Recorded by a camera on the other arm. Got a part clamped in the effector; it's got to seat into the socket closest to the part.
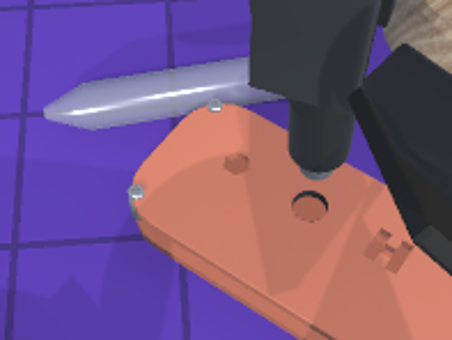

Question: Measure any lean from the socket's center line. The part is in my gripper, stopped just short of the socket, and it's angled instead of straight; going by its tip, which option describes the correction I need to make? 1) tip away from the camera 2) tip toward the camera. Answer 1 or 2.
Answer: 2
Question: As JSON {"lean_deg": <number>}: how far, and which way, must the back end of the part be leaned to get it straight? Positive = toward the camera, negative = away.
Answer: {"lean_deg": -8}
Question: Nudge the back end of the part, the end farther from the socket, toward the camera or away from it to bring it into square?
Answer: Away from it
